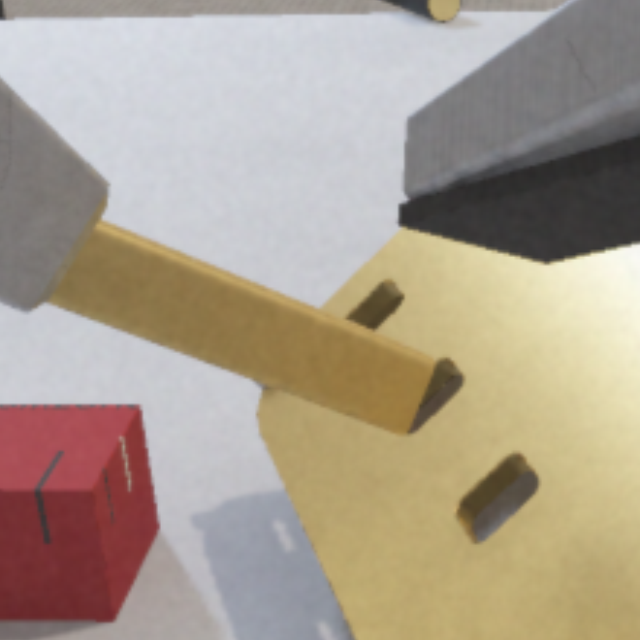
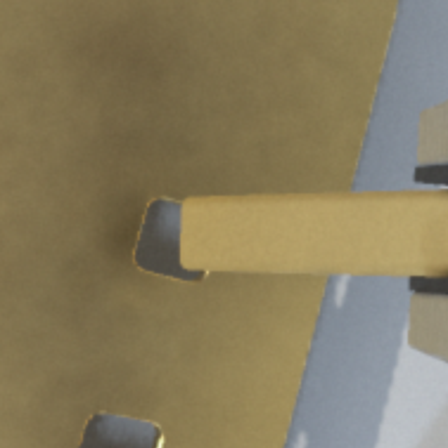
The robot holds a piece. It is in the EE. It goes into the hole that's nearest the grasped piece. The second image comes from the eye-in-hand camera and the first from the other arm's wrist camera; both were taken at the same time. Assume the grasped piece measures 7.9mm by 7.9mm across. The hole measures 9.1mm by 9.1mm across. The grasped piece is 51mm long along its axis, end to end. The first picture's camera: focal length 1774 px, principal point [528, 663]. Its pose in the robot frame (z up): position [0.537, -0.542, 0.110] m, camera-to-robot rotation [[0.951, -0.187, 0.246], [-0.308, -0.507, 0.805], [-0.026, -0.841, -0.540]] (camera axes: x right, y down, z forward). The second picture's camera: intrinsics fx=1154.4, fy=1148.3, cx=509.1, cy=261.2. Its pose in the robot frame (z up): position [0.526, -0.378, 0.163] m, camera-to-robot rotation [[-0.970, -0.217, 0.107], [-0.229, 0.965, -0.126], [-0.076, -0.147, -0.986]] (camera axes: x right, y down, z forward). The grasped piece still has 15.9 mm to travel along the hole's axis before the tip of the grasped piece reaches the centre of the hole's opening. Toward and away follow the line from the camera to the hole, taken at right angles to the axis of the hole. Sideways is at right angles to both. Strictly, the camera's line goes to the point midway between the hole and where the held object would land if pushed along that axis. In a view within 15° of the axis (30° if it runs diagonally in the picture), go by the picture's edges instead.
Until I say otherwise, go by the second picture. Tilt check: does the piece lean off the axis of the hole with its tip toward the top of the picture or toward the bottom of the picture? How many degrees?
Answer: 0 deg

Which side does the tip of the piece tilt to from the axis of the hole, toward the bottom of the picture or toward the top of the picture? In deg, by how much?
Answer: 0 deg

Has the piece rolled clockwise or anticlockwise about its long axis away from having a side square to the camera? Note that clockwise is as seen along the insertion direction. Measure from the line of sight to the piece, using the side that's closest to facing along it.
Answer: clockwise

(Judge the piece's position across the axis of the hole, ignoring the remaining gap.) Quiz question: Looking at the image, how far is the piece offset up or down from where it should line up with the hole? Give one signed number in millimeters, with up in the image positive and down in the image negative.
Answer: +1 mm

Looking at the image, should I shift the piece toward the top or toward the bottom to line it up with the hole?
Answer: Shift it toward the bottom of the image.

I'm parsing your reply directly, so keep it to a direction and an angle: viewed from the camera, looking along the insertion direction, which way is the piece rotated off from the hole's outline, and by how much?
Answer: counterclockwise 12°

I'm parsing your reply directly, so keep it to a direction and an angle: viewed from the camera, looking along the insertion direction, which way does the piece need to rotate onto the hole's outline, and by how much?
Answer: clockwise 12°

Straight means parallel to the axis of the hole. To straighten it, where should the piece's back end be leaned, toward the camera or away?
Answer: It should be leaned toward the camera.

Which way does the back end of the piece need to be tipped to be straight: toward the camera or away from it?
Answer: The back end needs to be tipped toward the camera.

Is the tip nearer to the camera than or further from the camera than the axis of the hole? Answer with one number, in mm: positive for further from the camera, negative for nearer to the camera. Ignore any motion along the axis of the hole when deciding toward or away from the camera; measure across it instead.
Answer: -1

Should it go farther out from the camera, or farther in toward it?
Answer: Farther out from the camera, 1 mm.

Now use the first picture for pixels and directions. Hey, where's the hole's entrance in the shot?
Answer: [496, 497]

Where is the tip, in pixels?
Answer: [403, 389]

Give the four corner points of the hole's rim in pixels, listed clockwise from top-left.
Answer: [451, 508], [515, 448], [543, 485], [476, 547]

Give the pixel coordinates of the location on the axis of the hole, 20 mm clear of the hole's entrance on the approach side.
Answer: [365, 369]

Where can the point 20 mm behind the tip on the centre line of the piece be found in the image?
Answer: [217, 316]

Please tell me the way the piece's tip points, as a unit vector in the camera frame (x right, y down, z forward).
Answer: [0.79, 0.24, 0.57]

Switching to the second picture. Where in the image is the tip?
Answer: [210, 234]

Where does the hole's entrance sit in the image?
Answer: [177, 240]

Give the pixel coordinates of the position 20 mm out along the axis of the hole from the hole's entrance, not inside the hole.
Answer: [232, 240]

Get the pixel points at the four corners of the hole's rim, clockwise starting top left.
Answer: [151, 194], [222, 215], [203, 285], [131, 266]

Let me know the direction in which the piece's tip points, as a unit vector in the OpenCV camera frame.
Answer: [-0.80, -0.01, 0.60]

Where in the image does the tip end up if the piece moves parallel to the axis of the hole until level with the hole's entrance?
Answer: [168, 235]

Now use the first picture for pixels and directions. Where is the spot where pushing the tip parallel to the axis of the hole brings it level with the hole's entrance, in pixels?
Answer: [506, 490]
